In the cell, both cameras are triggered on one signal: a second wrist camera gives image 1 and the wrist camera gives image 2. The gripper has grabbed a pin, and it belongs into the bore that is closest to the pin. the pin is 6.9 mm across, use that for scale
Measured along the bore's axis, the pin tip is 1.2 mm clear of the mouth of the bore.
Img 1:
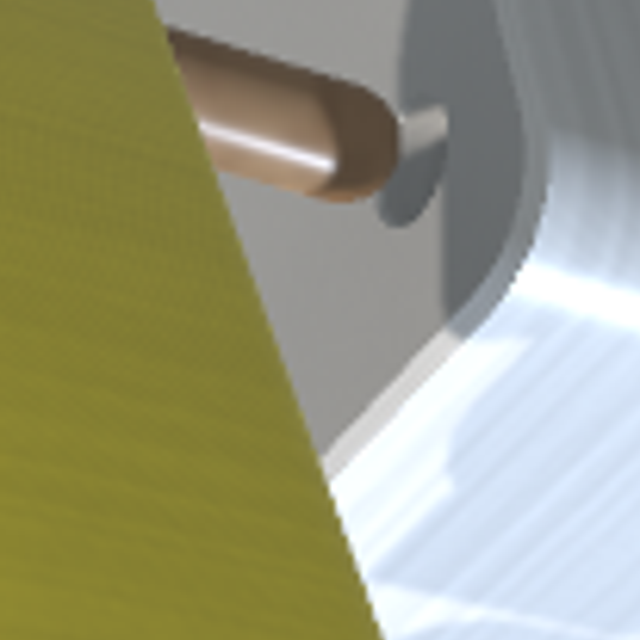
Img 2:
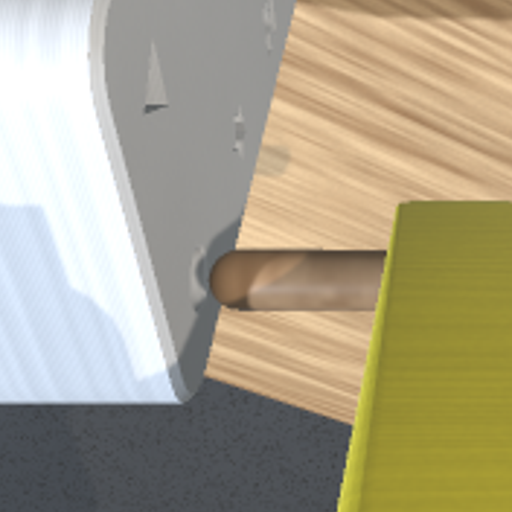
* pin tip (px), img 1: (392, 157)
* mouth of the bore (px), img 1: (410, 161)
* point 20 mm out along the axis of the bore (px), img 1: (92, 66)
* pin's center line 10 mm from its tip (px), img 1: (236, 111)
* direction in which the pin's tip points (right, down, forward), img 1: [0.90, 0.30, 0.31]
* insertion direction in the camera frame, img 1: [0.90, 0.30, 0.31]
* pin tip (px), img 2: (210, 279)
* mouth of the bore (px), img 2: (199, 279)
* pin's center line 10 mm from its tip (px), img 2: (300, 280)
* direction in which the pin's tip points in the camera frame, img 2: [-1.00, -0.01, -0.05]
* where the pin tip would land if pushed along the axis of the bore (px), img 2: (199, 279)
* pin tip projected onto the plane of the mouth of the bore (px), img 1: (410, 162)
